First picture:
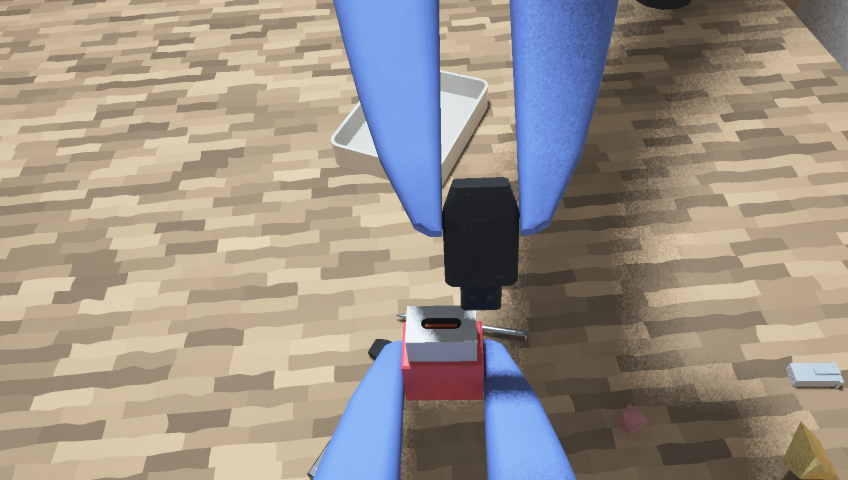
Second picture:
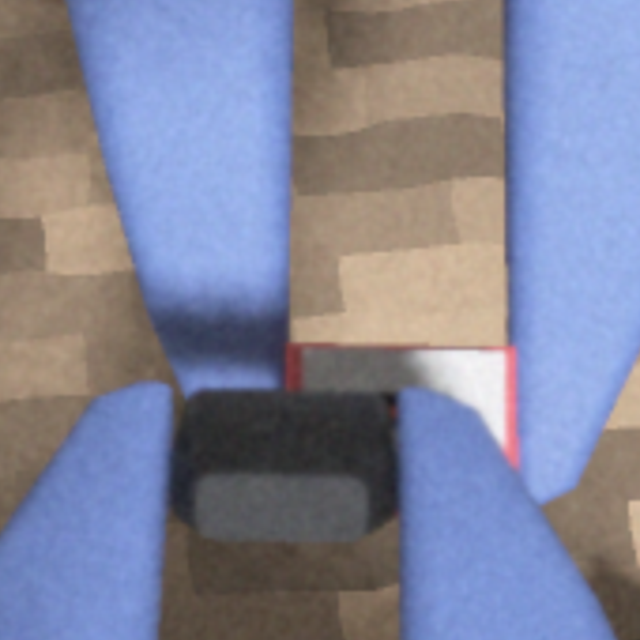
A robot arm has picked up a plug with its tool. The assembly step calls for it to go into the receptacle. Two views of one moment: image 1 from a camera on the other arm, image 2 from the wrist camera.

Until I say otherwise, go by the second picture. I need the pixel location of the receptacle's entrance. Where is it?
[403, 411]

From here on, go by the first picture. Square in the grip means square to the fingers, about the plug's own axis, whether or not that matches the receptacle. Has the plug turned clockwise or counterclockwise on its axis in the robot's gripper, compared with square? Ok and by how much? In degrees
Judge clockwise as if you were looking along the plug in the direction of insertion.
0°

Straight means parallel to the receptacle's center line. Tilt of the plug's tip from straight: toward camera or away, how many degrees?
Toward, 19°

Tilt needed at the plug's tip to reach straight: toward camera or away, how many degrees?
Away, 19°

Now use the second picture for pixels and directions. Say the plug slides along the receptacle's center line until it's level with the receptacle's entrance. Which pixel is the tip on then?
[290, 413]

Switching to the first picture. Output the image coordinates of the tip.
[481, 307]

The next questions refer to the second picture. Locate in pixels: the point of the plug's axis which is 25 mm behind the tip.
[282, 494]

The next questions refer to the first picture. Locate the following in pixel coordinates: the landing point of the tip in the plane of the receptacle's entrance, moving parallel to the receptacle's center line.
[480, 321]

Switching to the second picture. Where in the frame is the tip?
[289, 405]

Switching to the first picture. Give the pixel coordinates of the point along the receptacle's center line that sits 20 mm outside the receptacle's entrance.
[437, 264]

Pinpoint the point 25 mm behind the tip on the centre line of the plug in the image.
[480, 197]

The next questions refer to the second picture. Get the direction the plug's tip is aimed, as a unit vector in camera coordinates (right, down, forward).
[0.07, -0.02, 1.00]

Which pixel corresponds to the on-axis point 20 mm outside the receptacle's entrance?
[411, 378]

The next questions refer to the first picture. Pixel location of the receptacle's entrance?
[441, 323]

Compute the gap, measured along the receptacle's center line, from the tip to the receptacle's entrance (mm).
5 mm

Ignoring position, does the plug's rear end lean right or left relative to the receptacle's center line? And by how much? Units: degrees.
Left, 1°
